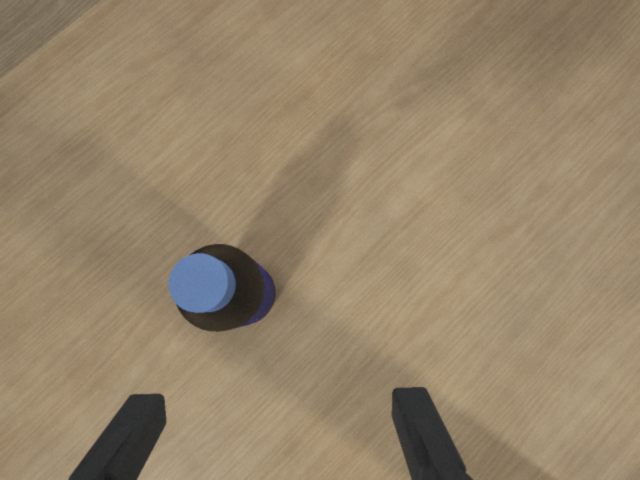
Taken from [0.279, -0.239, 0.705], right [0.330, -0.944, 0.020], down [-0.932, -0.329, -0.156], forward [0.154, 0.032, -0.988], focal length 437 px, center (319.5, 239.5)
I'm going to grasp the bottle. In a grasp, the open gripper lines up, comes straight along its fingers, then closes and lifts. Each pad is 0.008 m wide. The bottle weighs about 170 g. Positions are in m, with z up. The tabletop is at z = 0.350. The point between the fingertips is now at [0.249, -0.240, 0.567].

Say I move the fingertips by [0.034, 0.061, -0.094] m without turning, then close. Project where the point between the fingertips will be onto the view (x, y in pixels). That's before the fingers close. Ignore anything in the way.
[205, 265]

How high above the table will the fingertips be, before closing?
0.123 m

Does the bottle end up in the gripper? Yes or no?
Yes
